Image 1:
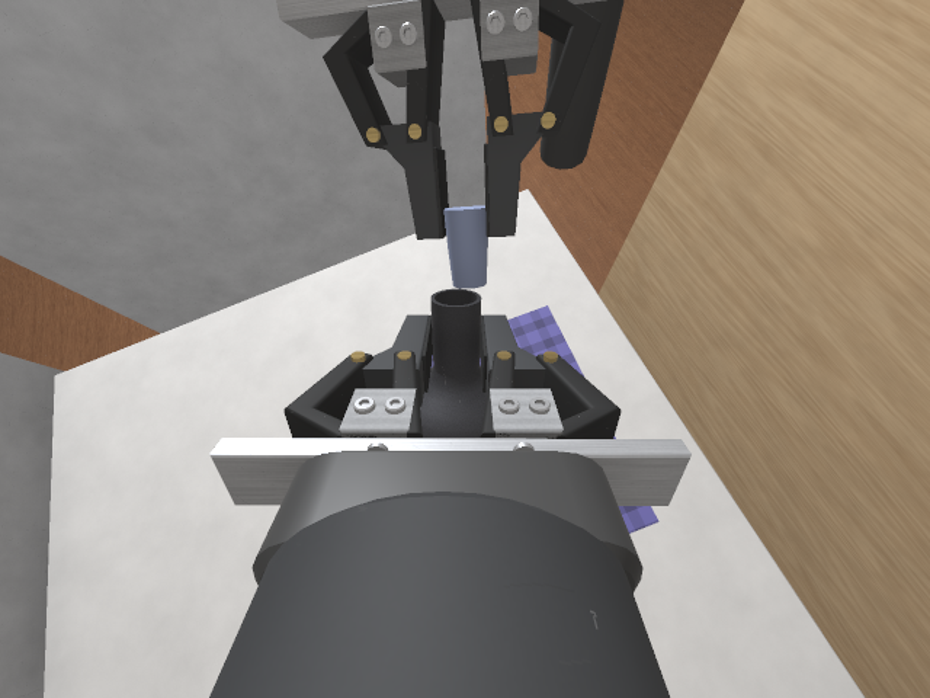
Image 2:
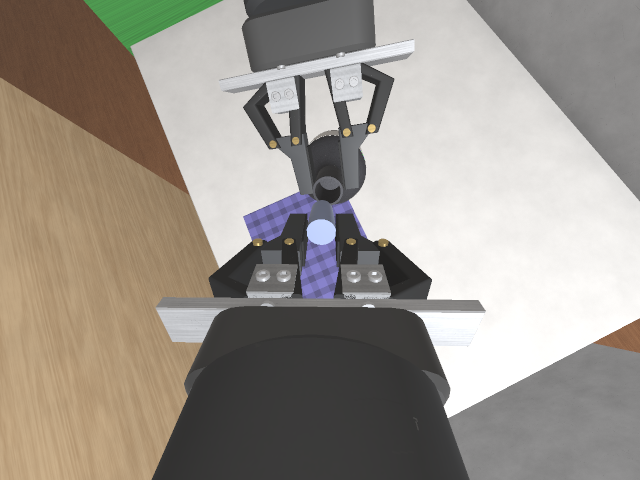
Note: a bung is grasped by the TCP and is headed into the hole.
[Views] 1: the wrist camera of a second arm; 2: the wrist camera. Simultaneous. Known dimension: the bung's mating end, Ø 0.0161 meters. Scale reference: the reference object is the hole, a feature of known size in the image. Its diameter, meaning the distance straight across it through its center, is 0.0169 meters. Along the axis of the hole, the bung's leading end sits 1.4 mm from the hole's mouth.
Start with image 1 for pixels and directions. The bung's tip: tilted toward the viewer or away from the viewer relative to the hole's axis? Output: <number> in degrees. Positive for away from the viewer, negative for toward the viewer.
-4
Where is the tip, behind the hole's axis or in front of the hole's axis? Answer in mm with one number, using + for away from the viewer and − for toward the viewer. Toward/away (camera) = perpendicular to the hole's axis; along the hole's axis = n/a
11.7
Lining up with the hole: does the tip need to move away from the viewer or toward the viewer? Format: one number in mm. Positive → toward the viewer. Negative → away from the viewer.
11.7
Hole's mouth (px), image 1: (456, 297)
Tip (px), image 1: (469, 284)
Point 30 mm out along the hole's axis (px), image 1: (455, 217)
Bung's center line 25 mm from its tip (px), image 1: (466, 221)
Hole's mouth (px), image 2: (327, 191)
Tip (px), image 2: (322, 209)
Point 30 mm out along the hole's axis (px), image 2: (324, 208)
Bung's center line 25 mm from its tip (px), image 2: (321, 228)
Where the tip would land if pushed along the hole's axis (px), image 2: (322, 209)
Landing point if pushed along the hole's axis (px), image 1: (469, 287)
